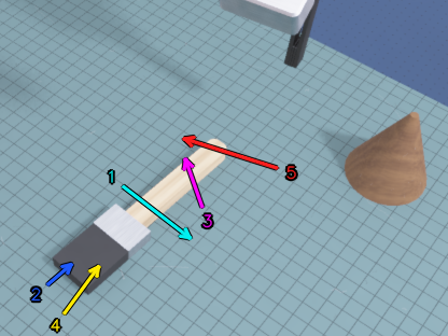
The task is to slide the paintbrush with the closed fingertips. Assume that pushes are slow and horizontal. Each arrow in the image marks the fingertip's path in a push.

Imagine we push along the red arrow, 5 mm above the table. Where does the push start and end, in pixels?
From (276, 167) to (184, 138)

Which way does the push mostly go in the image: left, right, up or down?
left

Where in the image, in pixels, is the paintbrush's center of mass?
(136, 218)

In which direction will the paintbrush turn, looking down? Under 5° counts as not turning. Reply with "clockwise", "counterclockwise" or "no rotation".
counterclockwise
